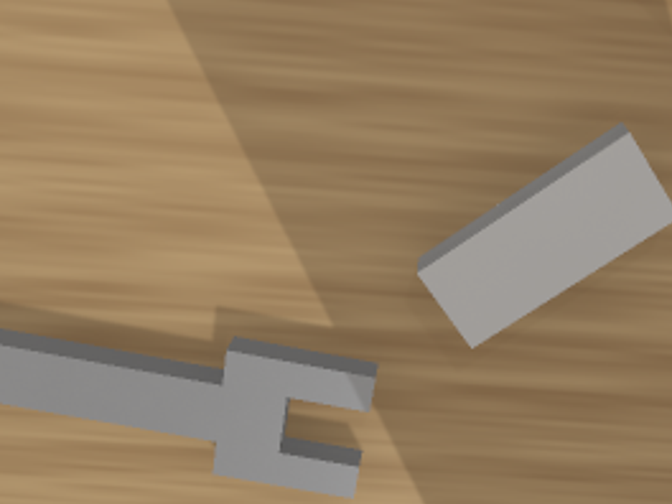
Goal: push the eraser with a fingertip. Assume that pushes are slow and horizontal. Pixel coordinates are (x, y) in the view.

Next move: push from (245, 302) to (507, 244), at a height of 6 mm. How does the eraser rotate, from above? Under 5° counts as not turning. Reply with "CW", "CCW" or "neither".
neither
